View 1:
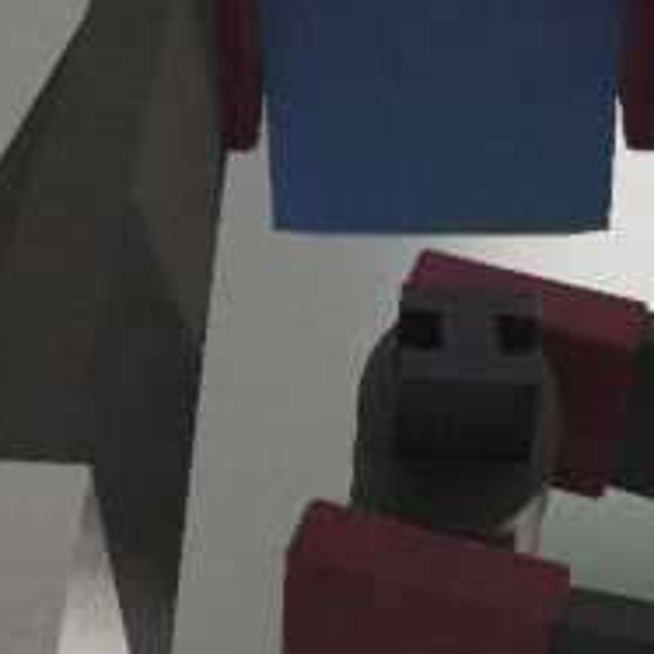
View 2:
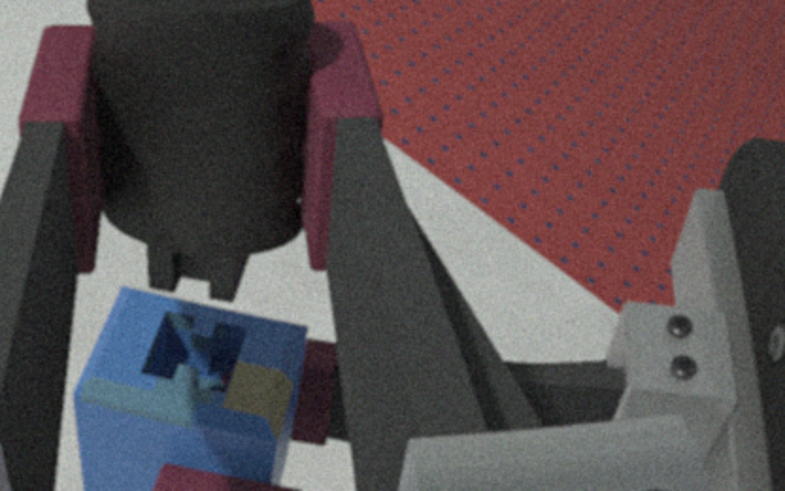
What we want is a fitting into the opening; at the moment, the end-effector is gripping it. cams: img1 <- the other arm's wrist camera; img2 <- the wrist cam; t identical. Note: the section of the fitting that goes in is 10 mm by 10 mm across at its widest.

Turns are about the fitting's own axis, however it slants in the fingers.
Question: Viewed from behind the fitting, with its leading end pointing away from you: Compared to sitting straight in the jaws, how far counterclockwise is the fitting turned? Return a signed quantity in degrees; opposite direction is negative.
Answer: -15.5

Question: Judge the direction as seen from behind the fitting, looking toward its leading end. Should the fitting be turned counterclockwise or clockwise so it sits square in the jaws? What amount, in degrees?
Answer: Counterclockwise, 15.5 degrees
